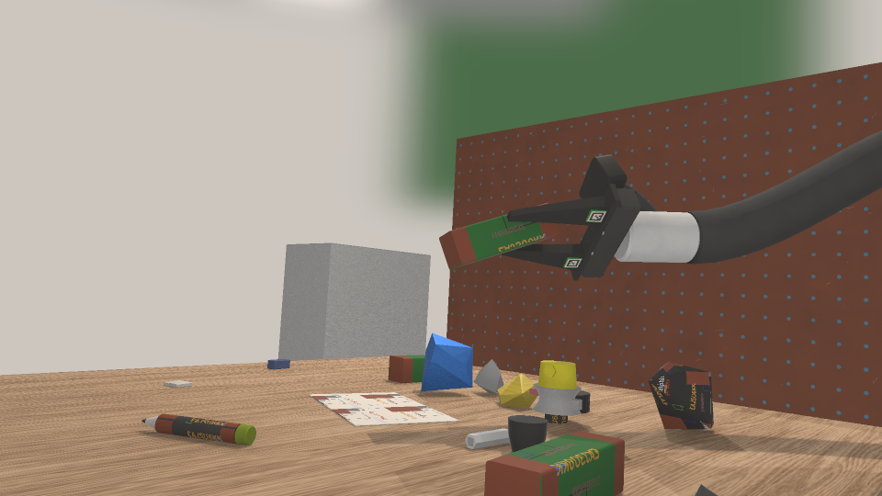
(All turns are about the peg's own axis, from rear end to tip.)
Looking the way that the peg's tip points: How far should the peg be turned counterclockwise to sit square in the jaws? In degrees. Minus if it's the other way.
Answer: -28.8
